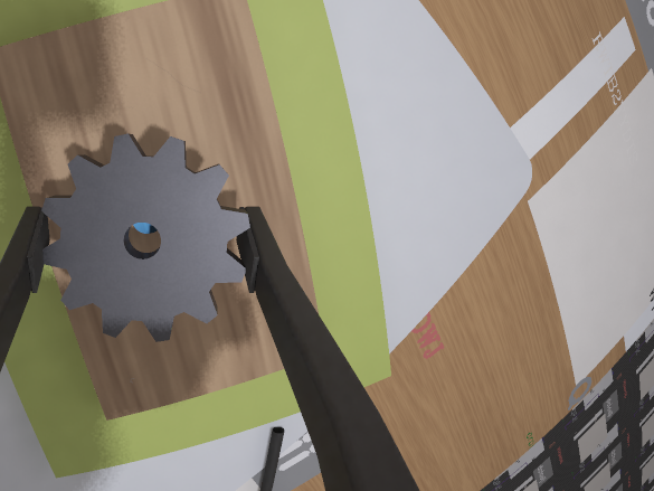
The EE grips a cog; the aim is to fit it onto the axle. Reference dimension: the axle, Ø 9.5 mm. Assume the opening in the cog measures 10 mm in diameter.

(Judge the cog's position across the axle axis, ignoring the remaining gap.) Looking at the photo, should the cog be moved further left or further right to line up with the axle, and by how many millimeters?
Further right, 1.1 mm
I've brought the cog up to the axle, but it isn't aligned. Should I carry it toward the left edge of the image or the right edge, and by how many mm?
The right edge, 1.1 mm
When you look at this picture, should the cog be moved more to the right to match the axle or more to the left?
right
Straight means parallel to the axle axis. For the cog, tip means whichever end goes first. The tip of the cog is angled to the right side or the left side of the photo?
It is angled to the right side.
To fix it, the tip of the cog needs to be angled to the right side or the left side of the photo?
It needs to be angled to the left side.
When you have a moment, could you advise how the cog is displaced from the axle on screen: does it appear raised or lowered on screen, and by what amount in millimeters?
Lowered, 3.1 mm
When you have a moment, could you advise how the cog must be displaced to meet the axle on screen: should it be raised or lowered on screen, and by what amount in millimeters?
Raised, 3.1 mm
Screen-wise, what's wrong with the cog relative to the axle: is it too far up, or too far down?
It's too far down on the screen.
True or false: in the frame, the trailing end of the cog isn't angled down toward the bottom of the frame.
True
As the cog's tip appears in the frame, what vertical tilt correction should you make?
Tip tilted up
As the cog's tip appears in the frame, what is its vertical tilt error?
Tip tilted down
